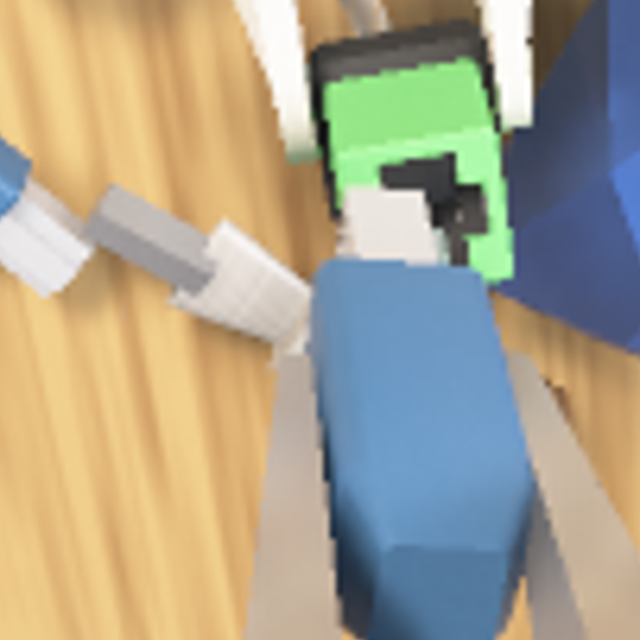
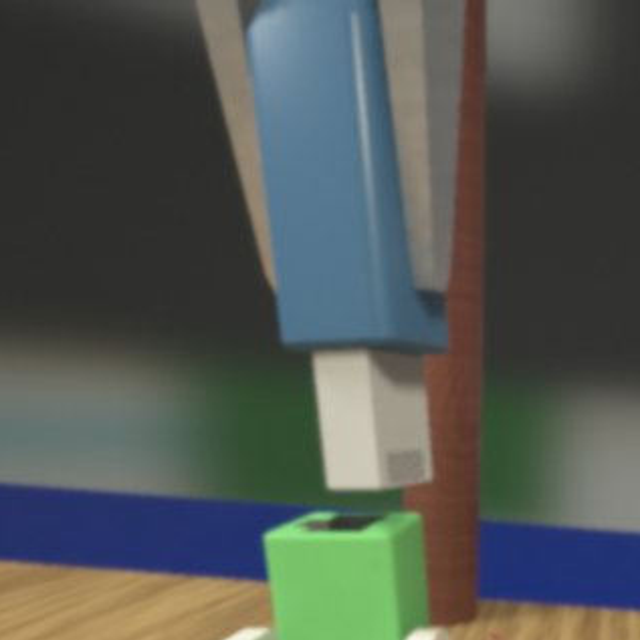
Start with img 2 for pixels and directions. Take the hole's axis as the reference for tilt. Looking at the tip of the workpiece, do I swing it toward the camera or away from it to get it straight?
Away
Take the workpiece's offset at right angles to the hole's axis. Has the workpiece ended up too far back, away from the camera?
No
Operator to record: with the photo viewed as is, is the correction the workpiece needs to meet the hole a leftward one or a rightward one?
Leftward
